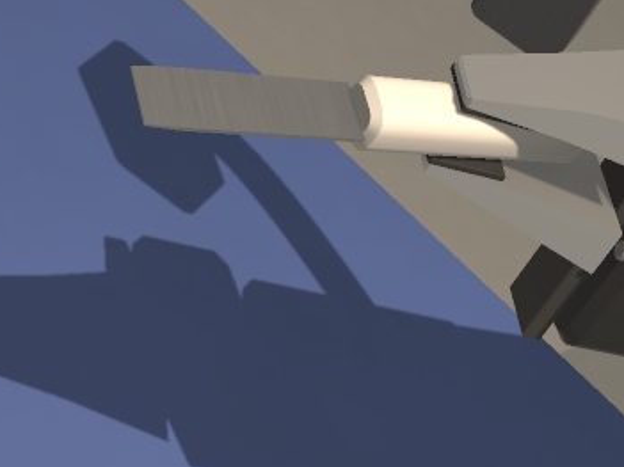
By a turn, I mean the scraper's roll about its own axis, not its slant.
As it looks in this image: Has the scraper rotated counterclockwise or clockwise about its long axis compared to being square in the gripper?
Clockwise
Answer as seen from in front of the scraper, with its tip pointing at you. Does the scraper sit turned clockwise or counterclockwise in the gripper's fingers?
Clockwise
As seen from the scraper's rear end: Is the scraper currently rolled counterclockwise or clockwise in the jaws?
Counterclockwise
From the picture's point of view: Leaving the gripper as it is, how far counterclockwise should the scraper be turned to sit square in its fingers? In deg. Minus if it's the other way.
+11
